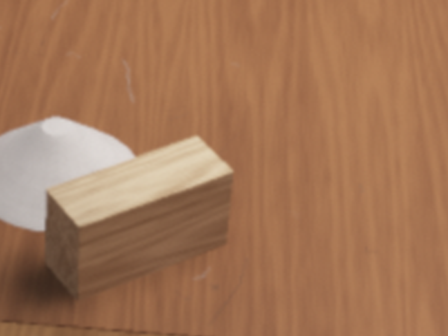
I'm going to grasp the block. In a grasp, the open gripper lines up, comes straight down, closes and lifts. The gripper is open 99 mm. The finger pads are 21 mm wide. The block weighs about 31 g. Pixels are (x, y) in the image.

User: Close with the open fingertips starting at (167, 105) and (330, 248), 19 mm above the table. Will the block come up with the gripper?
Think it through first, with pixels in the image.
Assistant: Way in: clear.
Between the pads: nothing. They close 4 mm to the side of it.
Answer: No
